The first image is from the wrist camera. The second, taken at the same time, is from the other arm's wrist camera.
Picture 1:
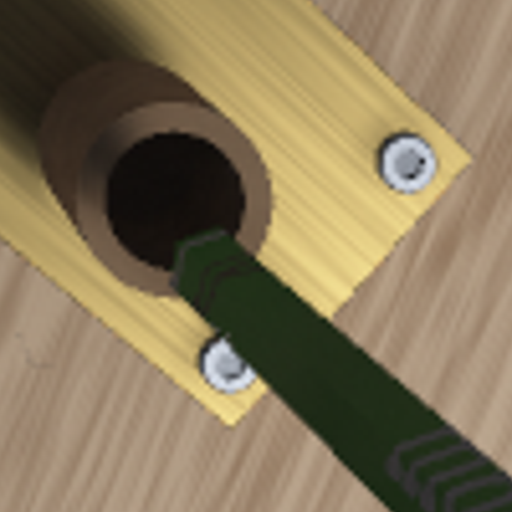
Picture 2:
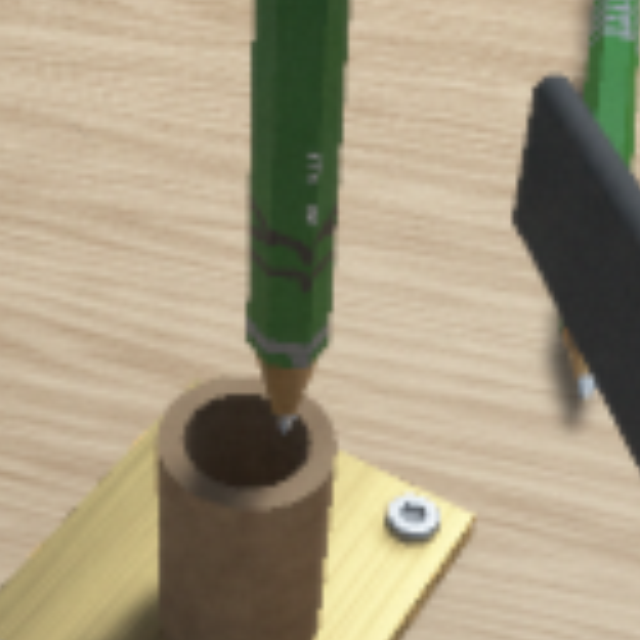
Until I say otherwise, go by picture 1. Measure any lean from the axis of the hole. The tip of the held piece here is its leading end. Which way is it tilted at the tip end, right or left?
left
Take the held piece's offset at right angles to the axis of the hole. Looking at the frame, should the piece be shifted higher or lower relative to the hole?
Higher
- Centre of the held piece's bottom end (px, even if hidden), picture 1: (183, 244)
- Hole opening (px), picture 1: (175, 202)
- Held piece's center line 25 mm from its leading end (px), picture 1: (244, 301)
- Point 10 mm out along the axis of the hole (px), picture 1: (194, 223)
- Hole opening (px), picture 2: (246, 439)
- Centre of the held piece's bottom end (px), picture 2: (284, 430)
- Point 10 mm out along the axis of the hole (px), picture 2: (249, 370)
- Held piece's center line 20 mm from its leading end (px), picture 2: (290, 280)
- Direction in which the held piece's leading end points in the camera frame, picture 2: [0.07, 0.80, 0.59]
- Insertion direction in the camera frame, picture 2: [0.05, 0.78, 0.62]
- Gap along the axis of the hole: 0 mm
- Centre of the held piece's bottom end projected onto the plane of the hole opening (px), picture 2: (283, 431)
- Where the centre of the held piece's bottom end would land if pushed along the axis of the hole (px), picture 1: (183, 244)
